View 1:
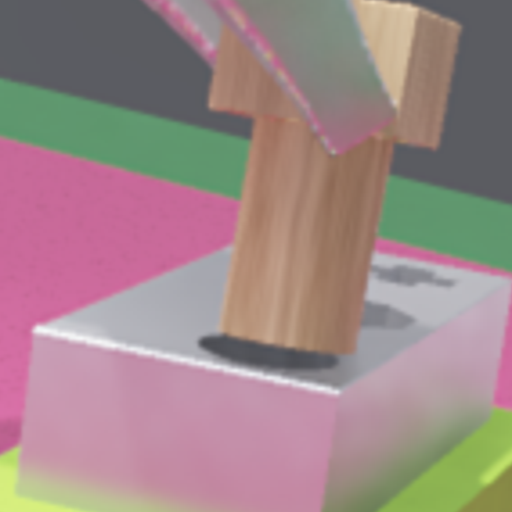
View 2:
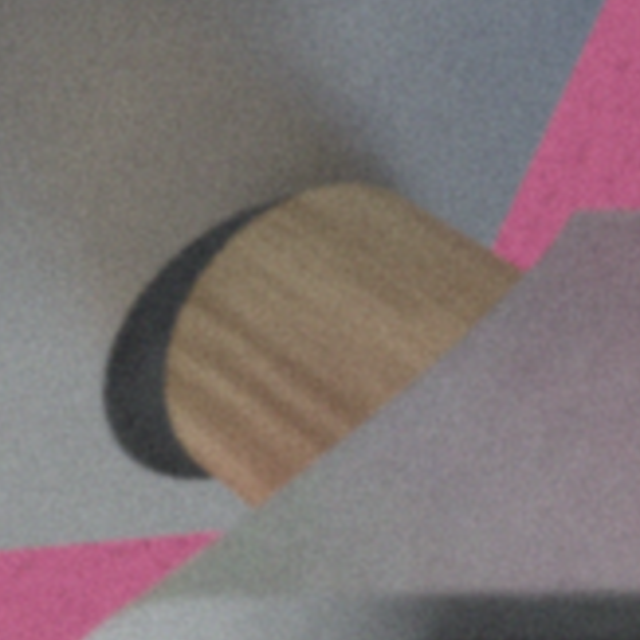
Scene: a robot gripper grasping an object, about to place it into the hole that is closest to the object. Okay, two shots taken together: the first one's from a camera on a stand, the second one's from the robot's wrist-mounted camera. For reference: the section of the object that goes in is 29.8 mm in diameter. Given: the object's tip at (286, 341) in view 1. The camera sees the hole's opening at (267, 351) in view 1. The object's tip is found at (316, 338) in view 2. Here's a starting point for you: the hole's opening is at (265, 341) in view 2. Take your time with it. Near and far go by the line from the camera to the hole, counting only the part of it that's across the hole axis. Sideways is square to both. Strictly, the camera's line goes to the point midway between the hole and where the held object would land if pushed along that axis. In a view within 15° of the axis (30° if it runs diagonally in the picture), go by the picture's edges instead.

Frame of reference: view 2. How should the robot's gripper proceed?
Swing the object's back end 7° left and 6° to the far side, pivoting on its tip. Move the object 3.5 mm left and 1.5 mm to the near side. Then guide it straight in.
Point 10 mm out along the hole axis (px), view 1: (274, 306)
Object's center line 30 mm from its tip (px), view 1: (311, 204)
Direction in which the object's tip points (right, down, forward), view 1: [-0.17, 0.98, 0.10]
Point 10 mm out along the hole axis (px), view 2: (324, 405)
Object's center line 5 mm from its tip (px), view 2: (349, 361)
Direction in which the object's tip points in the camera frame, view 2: [-0.70, -0.39, 0.59]
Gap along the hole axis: 2.5 mm
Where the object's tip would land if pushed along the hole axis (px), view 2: (302, 323)
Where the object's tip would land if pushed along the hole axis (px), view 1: (284, 353)
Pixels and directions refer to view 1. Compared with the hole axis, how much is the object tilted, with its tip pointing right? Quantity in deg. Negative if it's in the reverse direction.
-2
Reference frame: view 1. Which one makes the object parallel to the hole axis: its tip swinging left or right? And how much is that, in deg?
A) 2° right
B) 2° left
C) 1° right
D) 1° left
A
